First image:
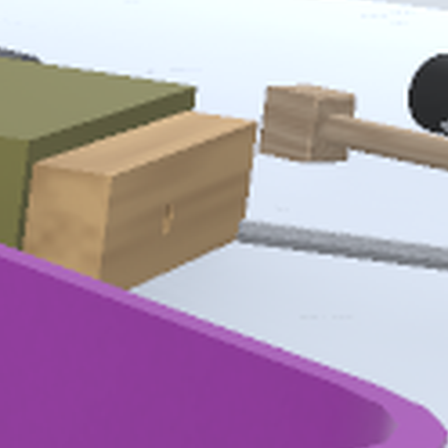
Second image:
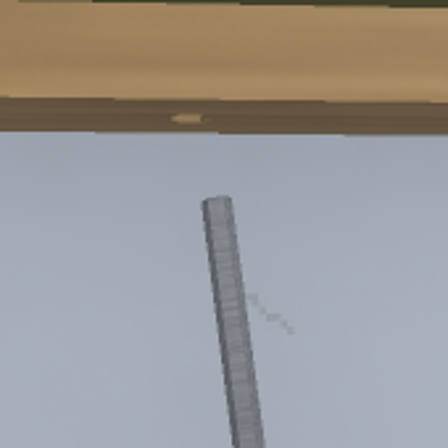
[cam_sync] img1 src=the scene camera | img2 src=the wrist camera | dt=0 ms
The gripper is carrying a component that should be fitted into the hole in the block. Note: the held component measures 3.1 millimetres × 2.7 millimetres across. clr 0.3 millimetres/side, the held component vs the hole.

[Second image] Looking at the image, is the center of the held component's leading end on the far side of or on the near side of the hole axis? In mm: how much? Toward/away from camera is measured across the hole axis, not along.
0.3 mm to the far side

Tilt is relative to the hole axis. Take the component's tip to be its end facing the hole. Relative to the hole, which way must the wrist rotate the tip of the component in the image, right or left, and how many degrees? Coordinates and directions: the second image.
Right, 8 degrees

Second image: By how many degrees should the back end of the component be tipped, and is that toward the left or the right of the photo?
8°, toward the left.

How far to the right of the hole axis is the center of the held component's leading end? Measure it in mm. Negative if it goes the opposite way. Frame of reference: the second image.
2.7

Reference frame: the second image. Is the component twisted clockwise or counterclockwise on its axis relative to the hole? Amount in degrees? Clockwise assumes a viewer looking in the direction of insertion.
Unclear from this view: somewhere between 2 degrees clockwise and 32 degrees counterclockwise. I'd look again from closer, or from another side.
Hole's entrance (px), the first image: [167, 219]
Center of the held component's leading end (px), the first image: [238, 230]
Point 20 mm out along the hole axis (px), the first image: [329, 245]
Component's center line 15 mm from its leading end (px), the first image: [363, 247]
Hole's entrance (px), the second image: [190, 119]
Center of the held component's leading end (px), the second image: [216, 198]
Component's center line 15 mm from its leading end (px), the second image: [235, 347]
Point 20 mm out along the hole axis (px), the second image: [186, 316]
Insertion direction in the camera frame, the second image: [0.00, -0.98, 0.19]
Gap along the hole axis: 8.2 mm
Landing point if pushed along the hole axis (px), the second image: [217, 120]
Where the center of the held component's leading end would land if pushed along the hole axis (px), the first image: [173, 219]
